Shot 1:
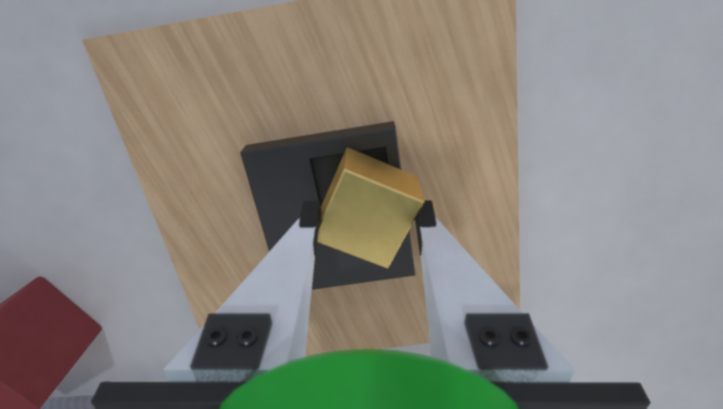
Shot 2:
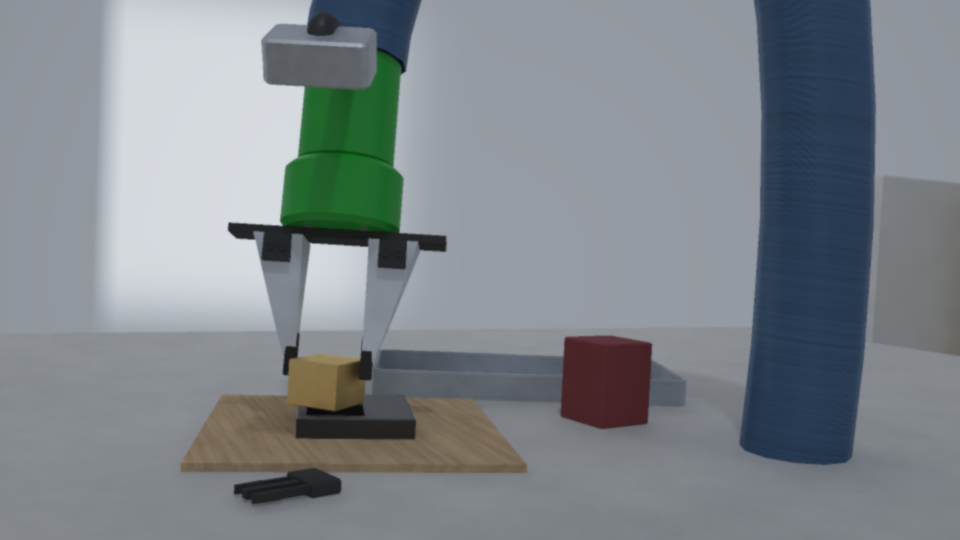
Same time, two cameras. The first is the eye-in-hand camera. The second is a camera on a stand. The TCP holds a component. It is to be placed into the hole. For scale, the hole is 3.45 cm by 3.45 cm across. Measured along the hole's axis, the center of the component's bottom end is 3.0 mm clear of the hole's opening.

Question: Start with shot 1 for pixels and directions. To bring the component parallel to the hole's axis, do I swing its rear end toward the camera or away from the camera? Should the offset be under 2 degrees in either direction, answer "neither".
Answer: neither

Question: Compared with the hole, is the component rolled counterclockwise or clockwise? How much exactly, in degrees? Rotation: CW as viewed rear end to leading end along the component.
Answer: 32.8 degrees clockwise

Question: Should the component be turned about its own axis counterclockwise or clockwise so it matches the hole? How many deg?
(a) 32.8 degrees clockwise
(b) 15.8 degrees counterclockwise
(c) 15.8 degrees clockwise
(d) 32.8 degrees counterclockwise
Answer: d

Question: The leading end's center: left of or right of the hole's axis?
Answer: Right

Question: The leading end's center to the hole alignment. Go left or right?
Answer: Left

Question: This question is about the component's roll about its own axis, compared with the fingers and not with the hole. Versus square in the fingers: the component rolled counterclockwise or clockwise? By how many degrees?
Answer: 24.1 degrees clockwise

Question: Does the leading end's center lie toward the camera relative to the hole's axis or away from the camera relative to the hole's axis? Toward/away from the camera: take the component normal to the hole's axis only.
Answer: Away

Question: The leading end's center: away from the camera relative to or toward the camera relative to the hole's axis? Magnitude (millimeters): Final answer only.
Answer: 2 mm away
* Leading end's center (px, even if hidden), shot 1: (367, 194)
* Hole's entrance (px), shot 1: (353, 188)
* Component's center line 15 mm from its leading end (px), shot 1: (367, 208)
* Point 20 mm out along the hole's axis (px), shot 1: (353, 206)
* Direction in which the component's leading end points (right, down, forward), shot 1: [0.01, -0.42, 0.91]
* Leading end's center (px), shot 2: (326, 403)
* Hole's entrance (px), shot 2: (335, 409)
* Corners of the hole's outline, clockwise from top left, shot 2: (307, 403), (362, 404), (365, 416), (305, 415)
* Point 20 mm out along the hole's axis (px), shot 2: (336, 377)
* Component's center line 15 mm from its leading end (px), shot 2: (327, 379)
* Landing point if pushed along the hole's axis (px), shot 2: (325, 408)
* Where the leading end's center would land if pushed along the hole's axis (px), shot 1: (367, 191)

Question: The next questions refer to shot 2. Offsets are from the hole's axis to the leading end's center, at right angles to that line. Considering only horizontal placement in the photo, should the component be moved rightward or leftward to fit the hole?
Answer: It should be moved rightward.

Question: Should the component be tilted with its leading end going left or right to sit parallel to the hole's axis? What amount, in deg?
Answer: 0.8 degrees right
